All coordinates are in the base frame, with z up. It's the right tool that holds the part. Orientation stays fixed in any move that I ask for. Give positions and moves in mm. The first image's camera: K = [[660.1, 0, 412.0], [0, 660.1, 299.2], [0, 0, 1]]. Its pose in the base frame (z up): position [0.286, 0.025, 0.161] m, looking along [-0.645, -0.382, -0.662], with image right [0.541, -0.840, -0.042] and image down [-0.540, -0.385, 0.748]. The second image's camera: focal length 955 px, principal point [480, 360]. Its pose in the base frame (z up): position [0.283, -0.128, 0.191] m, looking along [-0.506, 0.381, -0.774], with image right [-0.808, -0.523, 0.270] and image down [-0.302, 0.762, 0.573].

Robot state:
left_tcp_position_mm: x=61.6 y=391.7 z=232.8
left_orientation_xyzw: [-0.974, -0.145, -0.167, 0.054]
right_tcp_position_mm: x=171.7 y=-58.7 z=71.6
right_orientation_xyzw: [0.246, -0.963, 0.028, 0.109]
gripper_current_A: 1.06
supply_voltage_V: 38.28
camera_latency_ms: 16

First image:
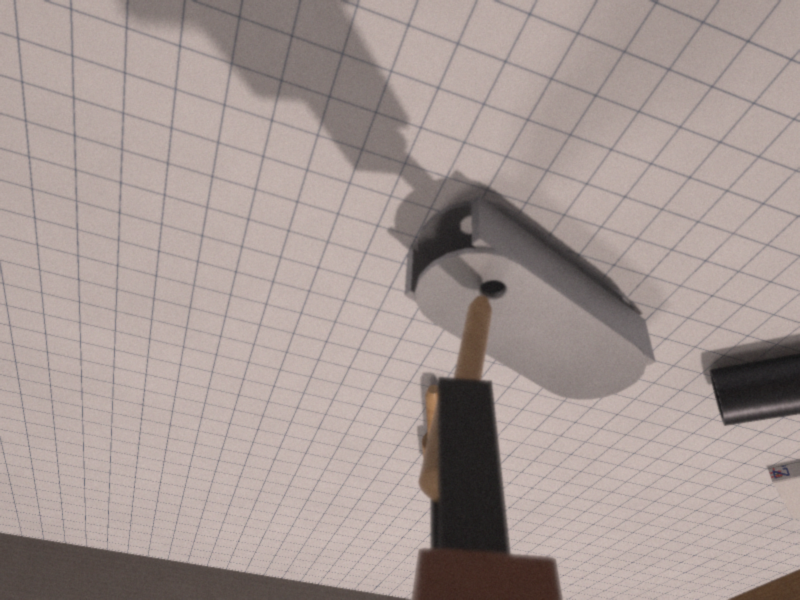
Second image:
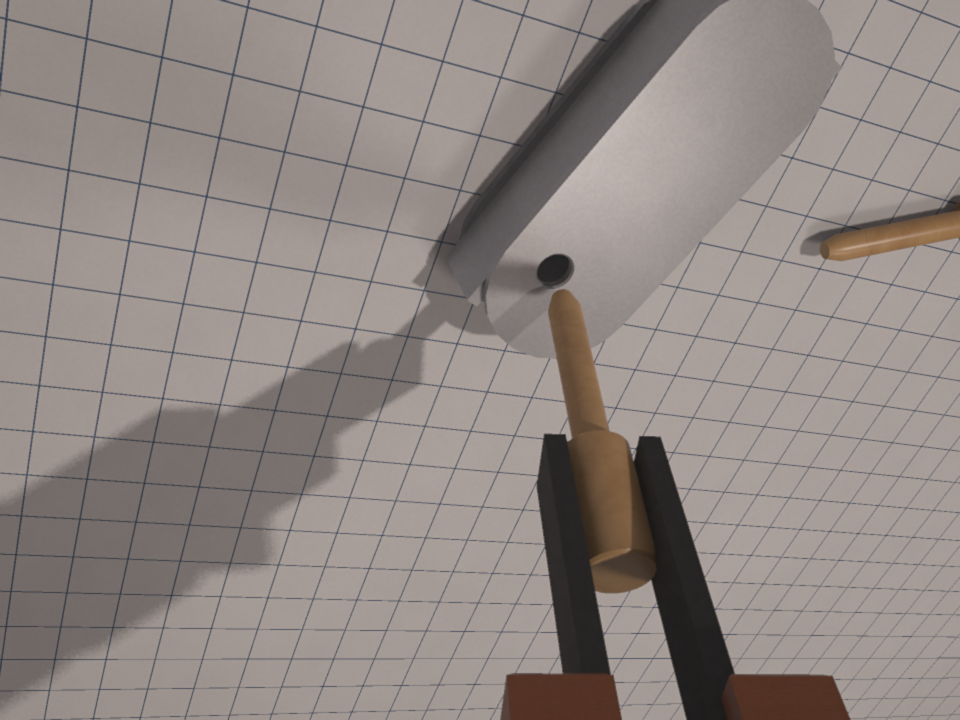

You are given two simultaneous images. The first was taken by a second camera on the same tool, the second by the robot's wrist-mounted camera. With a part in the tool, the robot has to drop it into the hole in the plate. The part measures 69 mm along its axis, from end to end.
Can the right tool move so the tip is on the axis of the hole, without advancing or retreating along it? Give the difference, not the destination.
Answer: x=2.0 y=-3.0 z=0.0
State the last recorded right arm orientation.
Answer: [0.246, -0.963, 0.028, 0.109]
